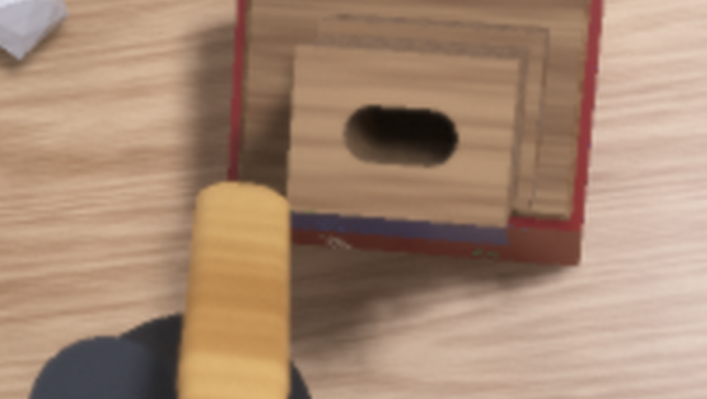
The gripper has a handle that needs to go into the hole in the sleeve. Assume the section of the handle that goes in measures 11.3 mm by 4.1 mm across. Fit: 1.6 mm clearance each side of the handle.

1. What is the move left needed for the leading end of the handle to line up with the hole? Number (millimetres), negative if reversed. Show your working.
Leading end at (243, 192), hole at (400, 136)
Gap along the axis ≈ 11.4 mm
Pushed straight in, it lands at (258, 182)
Its miss has a component of 142.2 px left
Scale that way ≈ 7.83 px/mm
Offset = 142.2 / 7.83 = 18.2 mm
Final answer: -18.2
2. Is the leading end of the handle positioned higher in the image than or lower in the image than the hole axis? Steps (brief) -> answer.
Leading end at (243, 192), hole at (400, 136)
Gap along the axis ≈ 11.4 mm
Pushed straight in, it lands at (258, 182)
Its miss has a component of 48.5 px down in the image
Scale that way ≈ 7.95 px/mm
Offset = 48.5 / 7.95 = 6.1 mm
Final answer: Lower
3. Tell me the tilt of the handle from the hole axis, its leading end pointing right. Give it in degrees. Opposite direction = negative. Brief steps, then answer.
Leading end at (243, 192)
50 mm back along its center line: (232, 384)
If it were straight, that would be at (158, 248)
The difference has a component of 68.3 px right
At about 9.78 px/mm, that's 68.3 / 9.78 = 7.0 mm
Its back end leans asin(7.0 / 50) = 8° that way, so its leading end points left
Final answer: -8
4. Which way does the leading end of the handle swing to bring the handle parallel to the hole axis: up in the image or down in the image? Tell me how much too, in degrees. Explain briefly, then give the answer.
Leading end at (243, 192)
50 mm back along its center line: (232, 384)
If it were straight, that would be at (158, 248)
The difference has a component of 138.1 px down in the image
At about 9.83 px/mm, that's 138.1 / 9.83 = 14.0 mm
Its back end leans asin(14.0 / 50) = 16° that way, so its leading end points up in the image
Final answer: Down, 16°
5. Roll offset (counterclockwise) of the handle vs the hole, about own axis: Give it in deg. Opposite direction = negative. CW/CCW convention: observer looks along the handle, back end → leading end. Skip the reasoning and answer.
-5
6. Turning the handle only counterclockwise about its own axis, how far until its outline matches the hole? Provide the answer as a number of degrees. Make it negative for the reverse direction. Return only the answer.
5
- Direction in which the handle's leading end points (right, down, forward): [0.00, -0.51, 0.86]
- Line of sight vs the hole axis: 7°
